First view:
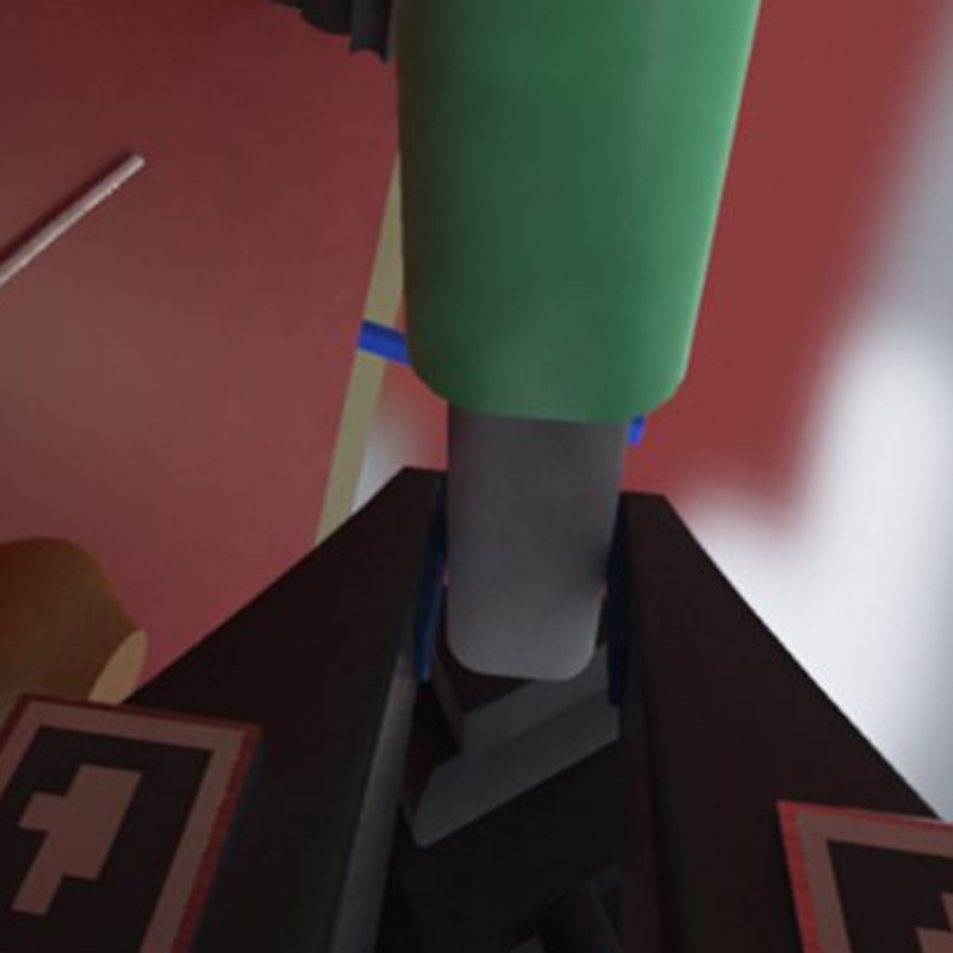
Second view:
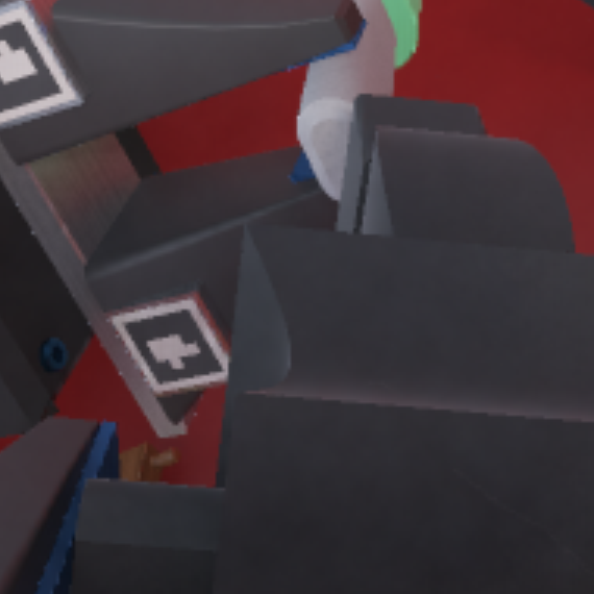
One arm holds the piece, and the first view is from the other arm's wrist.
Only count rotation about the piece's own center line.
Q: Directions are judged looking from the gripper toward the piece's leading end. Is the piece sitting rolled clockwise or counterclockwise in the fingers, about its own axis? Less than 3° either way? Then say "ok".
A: clockwise

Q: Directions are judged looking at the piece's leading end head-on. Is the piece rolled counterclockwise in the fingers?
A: yes
